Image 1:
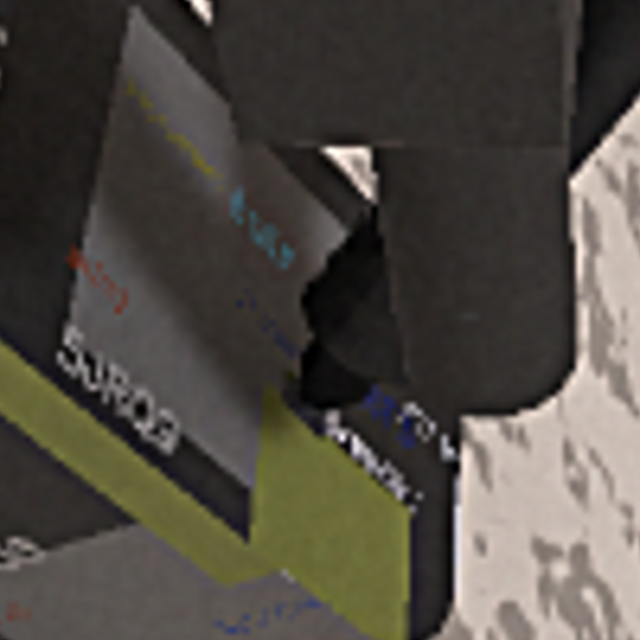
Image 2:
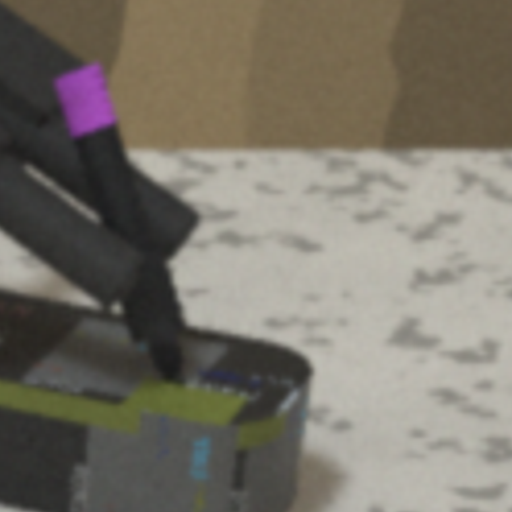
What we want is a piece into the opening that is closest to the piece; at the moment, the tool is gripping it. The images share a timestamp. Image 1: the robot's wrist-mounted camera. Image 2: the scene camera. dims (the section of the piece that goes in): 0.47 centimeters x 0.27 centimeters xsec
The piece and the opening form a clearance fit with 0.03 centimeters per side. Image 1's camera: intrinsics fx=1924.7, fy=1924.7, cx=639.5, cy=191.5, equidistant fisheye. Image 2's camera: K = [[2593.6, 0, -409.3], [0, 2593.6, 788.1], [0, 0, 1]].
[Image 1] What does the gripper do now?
Tilt the piece's rear end 25 degrees down in the image and 16 degrees farther from the camera, pivoting on its tip. Turn it 6 degrees counterclockwise, as seen from its rear end. Then push it straight in.

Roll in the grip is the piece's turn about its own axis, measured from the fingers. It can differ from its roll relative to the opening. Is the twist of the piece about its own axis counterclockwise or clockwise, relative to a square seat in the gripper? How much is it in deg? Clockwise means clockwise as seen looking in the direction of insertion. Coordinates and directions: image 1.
Hard to tell from this view: probably between 2 degrees clockwise and 35 degrees counterclockwise. A closer look or another angle would help.
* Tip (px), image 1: (313, 400)
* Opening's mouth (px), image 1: (305, 404)
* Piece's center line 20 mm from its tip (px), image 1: (468, 205)
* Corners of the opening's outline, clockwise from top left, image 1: (285, 364), (328, 404), (325, 443), (281, 404)
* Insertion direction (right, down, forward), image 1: [-0.89, 0.32, 0.31]
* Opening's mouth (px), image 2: (173, 380)
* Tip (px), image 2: (173, 376)
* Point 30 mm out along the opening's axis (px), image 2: (191, 215)
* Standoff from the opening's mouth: 0.7 mm
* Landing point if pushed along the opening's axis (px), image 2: (173, 380)
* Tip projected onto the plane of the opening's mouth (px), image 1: (304, 403)
